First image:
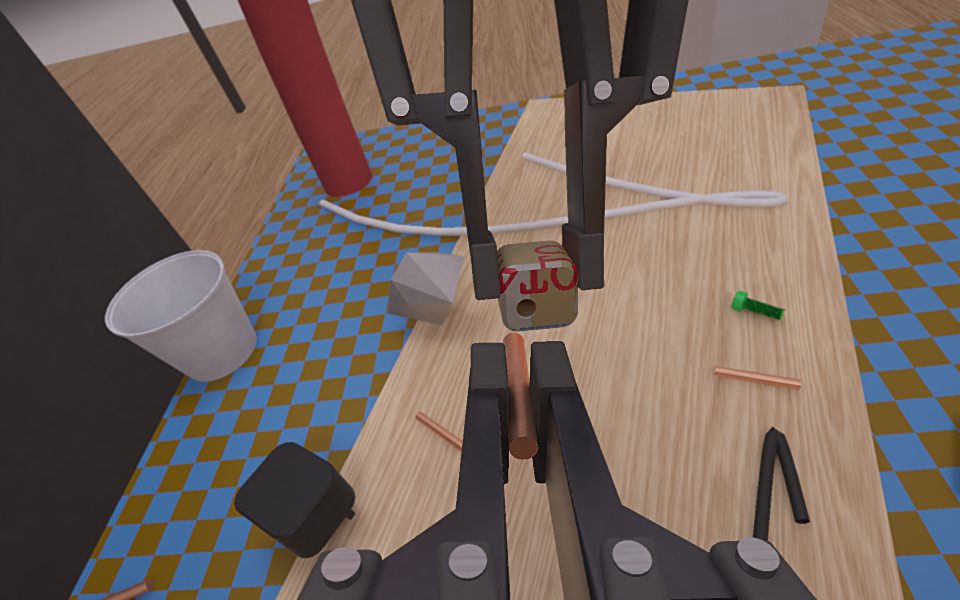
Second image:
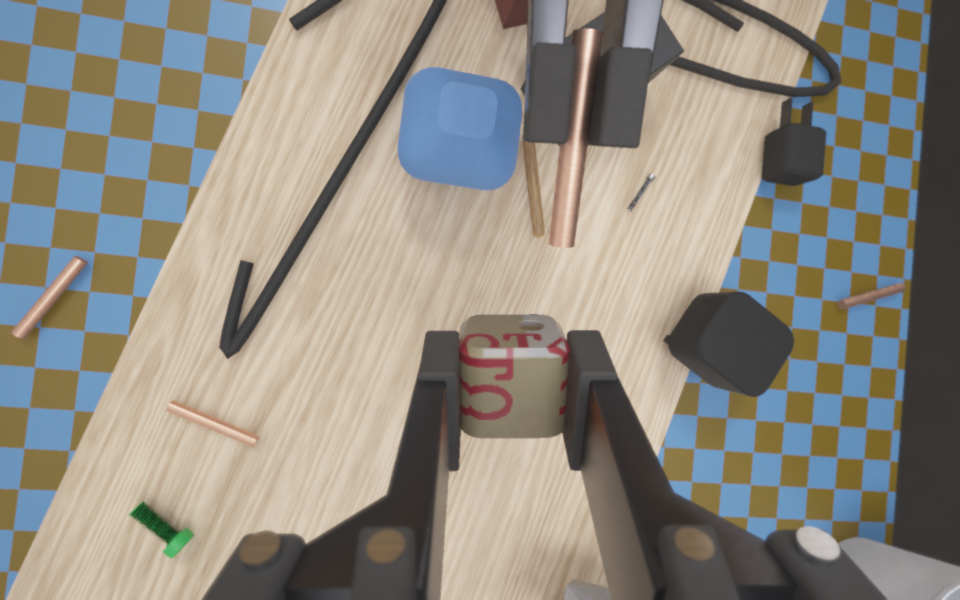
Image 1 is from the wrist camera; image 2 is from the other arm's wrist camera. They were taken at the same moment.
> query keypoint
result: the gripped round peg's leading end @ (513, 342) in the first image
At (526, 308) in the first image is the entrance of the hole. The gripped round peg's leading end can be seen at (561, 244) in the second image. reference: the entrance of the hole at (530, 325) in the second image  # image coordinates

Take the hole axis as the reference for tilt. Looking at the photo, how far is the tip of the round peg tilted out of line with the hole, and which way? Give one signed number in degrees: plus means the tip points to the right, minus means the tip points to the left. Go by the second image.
-4°
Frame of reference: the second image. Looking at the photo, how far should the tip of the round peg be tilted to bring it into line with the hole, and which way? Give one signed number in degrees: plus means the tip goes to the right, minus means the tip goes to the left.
4°
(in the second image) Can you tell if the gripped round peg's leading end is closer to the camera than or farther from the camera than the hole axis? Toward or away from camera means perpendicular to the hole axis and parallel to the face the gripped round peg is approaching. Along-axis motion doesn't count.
Farther
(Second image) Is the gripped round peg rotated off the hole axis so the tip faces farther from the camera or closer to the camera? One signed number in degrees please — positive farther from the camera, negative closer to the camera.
-1
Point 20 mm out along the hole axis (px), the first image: (537, 341)
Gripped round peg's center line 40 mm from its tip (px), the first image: (523, 445)
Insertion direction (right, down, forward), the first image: [-0.07, -0.41, 0.91]
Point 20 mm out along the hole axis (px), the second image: (533, 237)
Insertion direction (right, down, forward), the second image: [0.00, 0.94, 0.34]
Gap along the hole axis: 18 mm
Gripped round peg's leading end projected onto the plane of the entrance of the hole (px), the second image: (557, 324)
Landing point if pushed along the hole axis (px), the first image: (506, 311)
